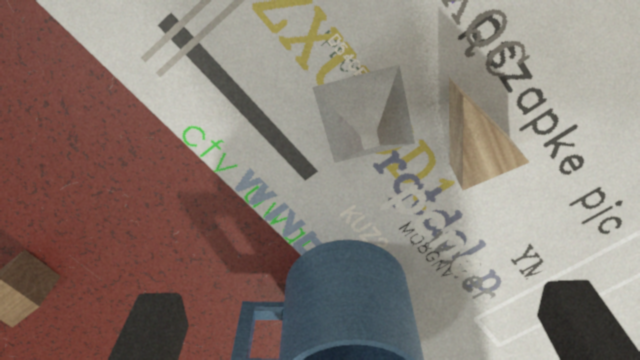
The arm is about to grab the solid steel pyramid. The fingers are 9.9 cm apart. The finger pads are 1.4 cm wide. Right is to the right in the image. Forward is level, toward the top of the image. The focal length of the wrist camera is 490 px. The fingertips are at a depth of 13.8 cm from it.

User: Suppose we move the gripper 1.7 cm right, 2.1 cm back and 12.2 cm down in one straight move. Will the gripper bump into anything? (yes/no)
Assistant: no
